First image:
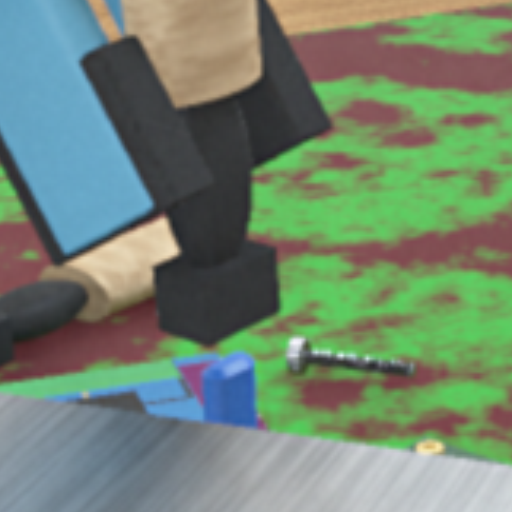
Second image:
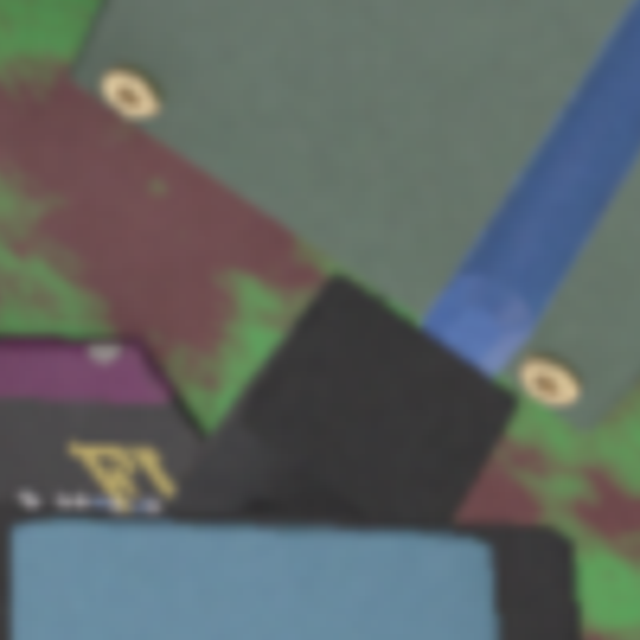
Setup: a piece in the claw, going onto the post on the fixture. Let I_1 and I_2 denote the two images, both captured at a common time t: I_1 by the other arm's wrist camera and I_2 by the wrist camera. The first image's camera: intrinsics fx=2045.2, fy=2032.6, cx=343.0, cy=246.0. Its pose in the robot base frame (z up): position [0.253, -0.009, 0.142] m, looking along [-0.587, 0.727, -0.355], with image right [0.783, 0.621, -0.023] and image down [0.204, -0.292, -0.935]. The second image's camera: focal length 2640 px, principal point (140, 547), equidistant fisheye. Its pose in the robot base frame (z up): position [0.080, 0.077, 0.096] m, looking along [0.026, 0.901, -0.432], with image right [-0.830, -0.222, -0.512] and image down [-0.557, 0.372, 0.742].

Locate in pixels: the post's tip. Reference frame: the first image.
(227, 360)

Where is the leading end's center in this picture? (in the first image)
(220, 321)

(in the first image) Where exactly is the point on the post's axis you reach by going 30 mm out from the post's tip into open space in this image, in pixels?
(218, 158)

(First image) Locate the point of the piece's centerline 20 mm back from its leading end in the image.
(207, 185)

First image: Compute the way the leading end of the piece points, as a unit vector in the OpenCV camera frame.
[0.07, 0.92, 0.37]

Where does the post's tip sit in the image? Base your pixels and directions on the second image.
(465, 343)

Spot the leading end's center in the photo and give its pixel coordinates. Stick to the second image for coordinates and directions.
(372, 399)

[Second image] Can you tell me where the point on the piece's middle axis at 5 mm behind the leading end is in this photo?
(323, 478)

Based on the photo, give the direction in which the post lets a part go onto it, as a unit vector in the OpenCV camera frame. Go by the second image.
[0.51, -0.74, 0.43]

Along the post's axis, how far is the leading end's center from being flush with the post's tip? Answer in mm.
7.8 mm

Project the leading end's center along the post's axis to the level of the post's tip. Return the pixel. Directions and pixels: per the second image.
(449, 282)

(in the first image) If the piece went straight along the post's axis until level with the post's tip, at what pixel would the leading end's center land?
(223, 373)

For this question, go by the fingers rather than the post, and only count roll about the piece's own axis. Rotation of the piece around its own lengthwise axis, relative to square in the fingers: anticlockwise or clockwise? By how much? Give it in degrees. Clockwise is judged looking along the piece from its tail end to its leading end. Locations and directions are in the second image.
11° clockwise

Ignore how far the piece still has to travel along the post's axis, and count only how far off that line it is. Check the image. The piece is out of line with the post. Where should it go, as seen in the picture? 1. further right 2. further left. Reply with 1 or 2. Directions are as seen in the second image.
1

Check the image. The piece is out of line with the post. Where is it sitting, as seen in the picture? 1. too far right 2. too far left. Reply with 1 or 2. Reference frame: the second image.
2

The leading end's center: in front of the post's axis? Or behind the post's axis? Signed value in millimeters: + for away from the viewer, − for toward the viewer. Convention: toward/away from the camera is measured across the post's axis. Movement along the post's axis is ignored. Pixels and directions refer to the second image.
-3.7

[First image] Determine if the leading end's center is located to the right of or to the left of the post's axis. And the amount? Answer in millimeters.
0.8 mm left

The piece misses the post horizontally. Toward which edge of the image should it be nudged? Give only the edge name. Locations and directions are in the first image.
right
